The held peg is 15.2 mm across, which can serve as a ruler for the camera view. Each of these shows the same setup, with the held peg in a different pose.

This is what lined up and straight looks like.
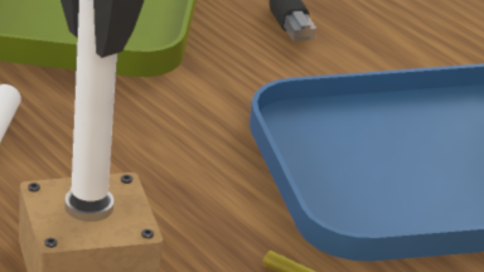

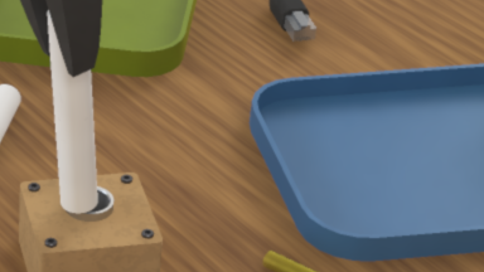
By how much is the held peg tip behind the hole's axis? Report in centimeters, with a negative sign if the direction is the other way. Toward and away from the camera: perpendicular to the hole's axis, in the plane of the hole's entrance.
-0.3

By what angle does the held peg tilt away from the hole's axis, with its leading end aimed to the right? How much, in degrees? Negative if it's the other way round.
5

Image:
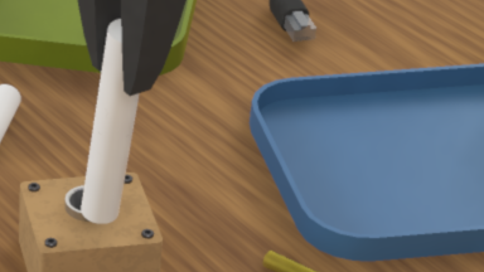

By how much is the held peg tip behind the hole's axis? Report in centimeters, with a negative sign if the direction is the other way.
-1.4

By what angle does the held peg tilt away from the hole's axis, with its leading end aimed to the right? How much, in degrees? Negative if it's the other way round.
-4

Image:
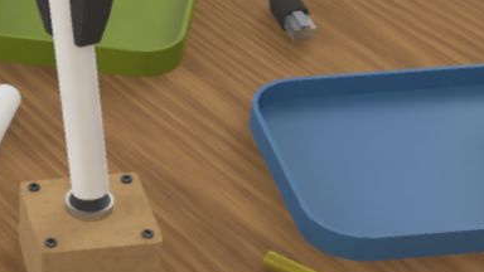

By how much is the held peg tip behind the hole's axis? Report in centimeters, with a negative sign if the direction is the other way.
0.2

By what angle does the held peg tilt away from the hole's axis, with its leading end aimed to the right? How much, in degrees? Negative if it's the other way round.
8

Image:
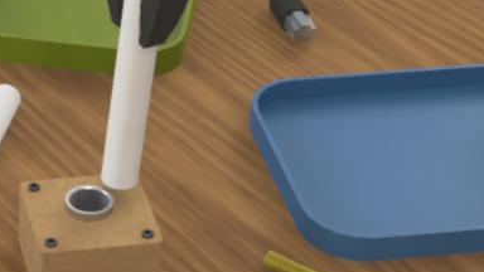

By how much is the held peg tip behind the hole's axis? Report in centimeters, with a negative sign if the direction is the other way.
1.4

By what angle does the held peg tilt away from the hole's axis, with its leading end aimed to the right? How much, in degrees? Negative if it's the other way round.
-3

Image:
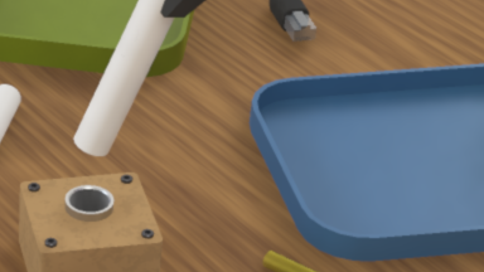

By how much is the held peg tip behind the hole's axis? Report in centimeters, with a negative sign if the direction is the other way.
0.5

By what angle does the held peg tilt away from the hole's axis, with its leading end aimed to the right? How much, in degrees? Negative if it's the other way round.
-19

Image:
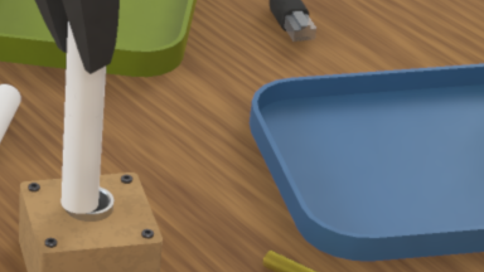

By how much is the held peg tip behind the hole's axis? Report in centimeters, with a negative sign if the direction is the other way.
-0.3

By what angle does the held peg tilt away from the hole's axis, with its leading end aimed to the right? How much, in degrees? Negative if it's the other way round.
0

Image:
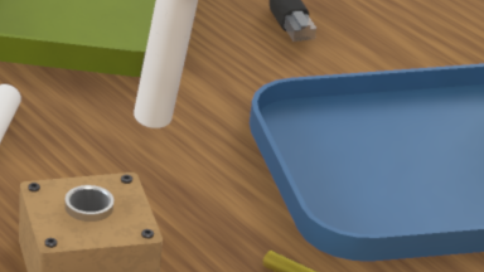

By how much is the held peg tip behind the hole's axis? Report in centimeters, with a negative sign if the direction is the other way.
0.6

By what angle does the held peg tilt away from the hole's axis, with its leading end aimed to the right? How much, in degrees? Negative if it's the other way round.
-5
